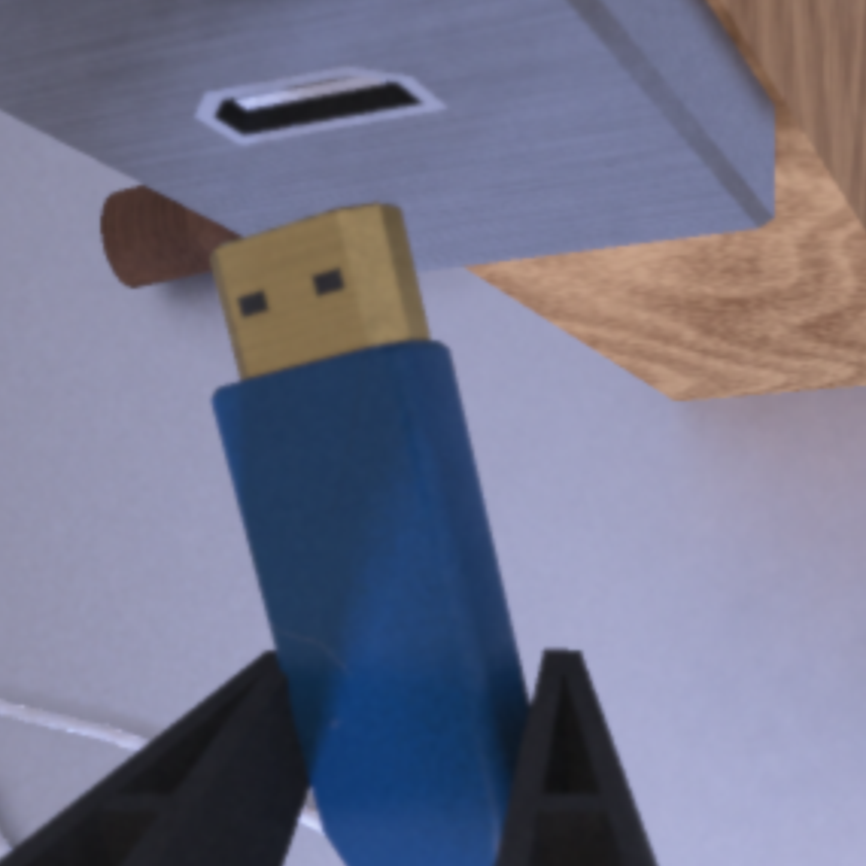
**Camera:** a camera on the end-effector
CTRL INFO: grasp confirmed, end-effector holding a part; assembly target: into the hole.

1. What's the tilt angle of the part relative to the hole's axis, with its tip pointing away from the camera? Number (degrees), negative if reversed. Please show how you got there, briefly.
If it were straight, the part would be seen about 71° from end-on
It's seen about 79° from end-on
Its tail end leans 79 - 71 = 8° further from the camera, so its tip points nearer to the camera
Final answer: -8
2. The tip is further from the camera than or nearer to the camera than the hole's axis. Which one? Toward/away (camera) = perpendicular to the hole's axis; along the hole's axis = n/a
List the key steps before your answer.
Tip at (294, 228), hole at (309, 103)
Gap along the axis ≈ 9.1 mm
Pushed straight in, it lands at (295, 93)
Its miss has a component of 8.7 px nearer to the camera
Scale that way ≈ 6.51 px/mm
Offset = 8.7 / 6.51 = 1.3 mm
Final answer: Nearer
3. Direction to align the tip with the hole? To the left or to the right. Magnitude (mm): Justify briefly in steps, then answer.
Tip at (294, 228), hole at (309, 103)
Gap along the axis ≈ 9.1 mm
Pushed straight in, it lands at (295, 93)
Its miss has a component of 14.2 px to the left
Scale that way ≈ 15.49 px/mm
Offset = 14.2 / 15.49 = 0.9 mm
Final answer: 0.9 mm right
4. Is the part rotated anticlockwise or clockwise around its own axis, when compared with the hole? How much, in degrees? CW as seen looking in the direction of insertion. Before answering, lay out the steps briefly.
Across its tip, its midline runs from (212, 254) to (382, 201)
Matched to the hole, that would run from (210, 254) to (384, 202)
So it's rolled about 2° anticlockwise
Final answer: 2° anticlockwise
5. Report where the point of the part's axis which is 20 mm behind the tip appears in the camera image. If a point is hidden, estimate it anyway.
(366, 525)
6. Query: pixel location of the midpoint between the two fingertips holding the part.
(429, 705)
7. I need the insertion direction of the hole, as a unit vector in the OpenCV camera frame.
[0.00, -1.00, 0.01]
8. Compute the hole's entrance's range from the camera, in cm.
10.4 cm
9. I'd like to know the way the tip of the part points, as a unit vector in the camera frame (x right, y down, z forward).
[-0.20, -0.96, -0.18]
